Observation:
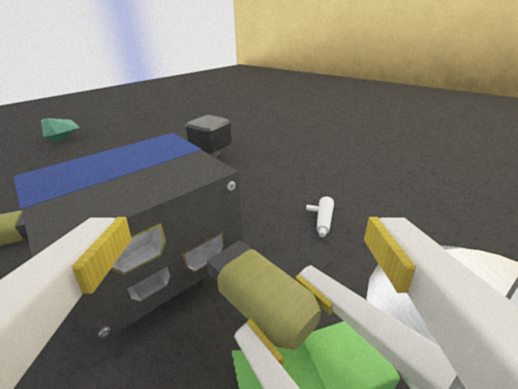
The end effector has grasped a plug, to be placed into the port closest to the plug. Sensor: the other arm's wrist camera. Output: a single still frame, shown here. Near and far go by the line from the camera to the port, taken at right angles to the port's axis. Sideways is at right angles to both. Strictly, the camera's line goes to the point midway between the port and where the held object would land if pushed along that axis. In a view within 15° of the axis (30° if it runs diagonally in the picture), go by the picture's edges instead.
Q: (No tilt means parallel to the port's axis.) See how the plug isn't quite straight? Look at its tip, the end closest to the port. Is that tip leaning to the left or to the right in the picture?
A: Left

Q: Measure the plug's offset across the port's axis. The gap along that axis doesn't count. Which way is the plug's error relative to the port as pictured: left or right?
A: Right
